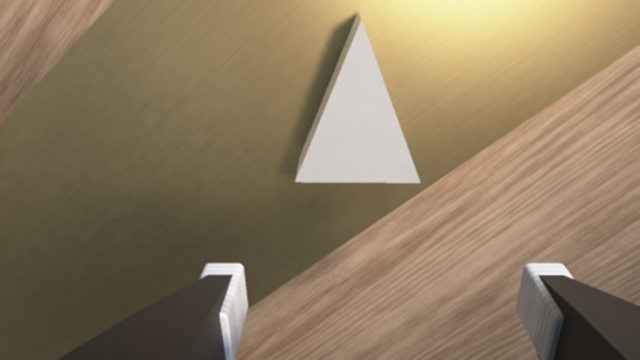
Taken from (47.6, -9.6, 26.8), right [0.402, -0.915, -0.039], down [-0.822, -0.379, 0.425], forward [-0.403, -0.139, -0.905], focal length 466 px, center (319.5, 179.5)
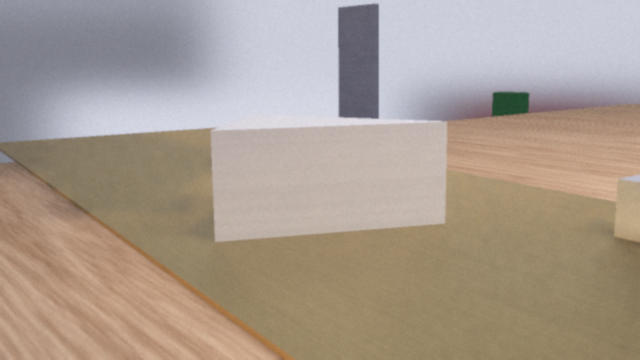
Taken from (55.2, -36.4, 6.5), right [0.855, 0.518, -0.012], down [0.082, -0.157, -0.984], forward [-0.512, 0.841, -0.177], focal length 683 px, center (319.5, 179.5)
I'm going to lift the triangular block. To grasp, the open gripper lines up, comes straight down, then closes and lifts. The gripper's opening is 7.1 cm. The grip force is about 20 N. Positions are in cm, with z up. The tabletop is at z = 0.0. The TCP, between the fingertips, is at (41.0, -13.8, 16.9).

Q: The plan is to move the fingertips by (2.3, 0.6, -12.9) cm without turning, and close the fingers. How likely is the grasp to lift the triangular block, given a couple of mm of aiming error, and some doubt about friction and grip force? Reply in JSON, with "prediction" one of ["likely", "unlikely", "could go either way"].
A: {"prediction": "could go either way"}

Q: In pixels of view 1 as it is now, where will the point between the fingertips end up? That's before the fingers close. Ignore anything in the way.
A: (370, 82)

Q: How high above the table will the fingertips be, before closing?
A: 4.0 cm

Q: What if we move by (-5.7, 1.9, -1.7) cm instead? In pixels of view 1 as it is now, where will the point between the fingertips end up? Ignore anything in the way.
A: (249, 357)

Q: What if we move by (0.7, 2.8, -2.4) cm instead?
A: (301, 185)

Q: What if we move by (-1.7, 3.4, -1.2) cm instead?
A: (244, 262)

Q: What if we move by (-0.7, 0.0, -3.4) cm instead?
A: (362, 239)
